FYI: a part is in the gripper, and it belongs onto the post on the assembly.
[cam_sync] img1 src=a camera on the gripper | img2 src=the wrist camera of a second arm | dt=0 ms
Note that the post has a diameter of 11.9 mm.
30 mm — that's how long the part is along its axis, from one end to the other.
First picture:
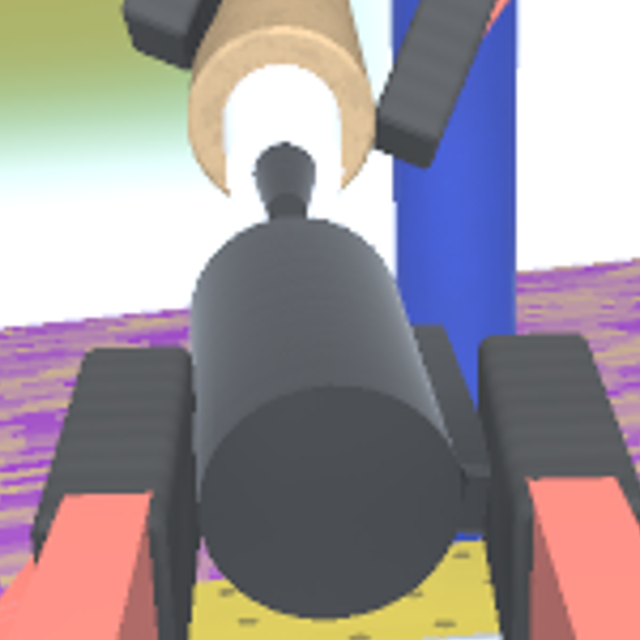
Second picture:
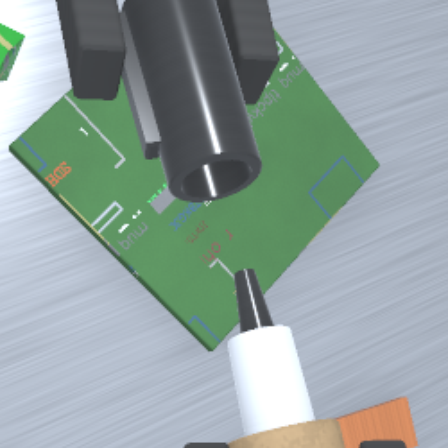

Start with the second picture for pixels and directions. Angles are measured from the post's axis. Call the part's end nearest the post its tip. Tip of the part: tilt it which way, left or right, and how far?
3° to the left
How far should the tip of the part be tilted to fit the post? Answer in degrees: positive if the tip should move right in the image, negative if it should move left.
-3°
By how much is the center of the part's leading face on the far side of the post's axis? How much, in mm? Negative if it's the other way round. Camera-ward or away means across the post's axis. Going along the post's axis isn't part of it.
2.1
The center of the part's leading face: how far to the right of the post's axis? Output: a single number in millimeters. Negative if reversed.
-1.0
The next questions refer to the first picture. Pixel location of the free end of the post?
[287, 212]
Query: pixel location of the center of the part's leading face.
[294, 315]
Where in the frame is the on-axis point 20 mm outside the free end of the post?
[292, 299]
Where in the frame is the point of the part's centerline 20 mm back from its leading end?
[316, 430]
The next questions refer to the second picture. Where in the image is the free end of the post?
[244, 272]
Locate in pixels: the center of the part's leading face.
[216, 179]
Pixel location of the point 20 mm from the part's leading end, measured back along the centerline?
[184, 68]
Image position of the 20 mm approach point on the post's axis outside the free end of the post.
[217, 157]
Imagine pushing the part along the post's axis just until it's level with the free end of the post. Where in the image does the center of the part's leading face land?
[239, 278]
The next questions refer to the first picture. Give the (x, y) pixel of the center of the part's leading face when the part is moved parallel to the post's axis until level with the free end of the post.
[290, 238]
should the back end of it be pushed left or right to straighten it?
left
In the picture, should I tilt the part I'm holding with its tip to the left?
No
